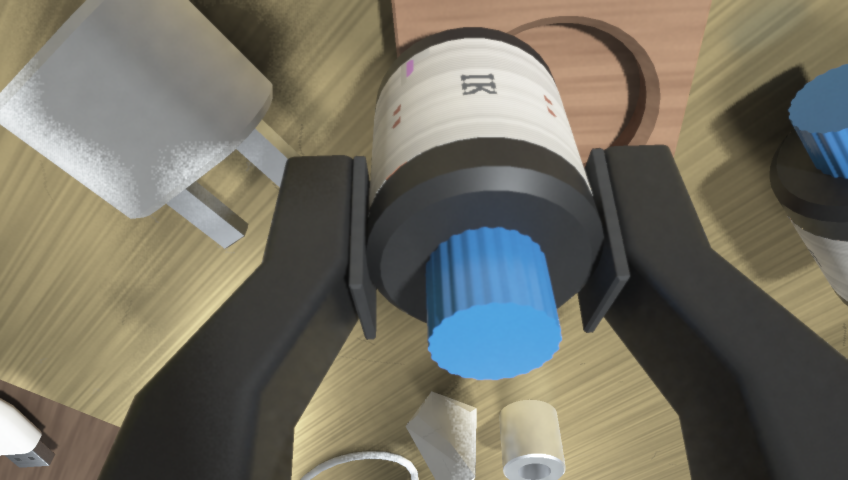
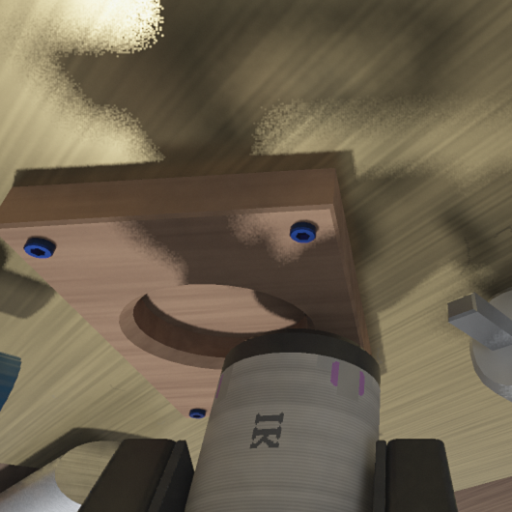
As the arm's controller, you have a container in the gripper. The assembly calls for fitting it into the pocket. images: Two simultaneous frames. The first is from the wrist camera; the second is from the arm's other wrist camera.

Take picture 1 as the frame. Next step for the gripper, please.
Tilt the container's rear end 5° to the near side, pivoting on its leading end. Move the container 15.5 mm right and 8.8 mm to the far side. Then guide it straight in.
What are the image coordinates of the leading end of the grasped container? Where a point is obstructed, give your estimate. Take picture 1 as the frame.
(465, 106)
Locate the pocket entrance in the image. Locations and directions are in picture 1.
(553, 118)
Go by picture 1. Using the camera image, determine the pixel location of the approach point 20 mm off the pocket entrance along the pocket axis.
(569, 179)
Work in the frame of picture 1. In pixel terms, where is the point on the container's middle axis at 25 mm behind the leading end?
(476, 199)
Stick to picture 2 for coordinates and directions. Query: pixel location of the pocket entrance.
(221, 332)
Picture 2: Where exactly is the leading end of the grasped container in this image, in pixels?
(304, 363)
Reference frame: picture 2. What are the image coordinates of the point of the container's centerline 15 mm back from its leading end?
(293, 440)
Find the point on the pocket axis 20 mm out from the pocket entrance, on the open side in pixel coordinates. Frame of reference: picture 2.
(199, 438)
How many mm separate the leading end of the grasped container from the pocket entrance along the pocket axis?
4.9 mm
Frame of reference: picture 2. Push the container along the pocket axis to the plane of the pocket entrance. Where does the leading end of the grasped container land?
(306, 340)
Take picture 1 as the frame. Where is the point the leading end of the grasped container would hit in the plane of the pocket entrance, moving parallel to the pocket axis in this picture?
(464, 93)
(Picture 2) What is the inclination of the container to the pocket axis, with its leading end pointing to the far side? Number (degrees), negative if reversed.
+3
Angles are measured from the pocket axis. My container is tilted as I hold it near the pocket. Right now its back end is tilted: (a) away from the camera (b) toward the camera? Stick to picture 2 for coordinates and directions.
b
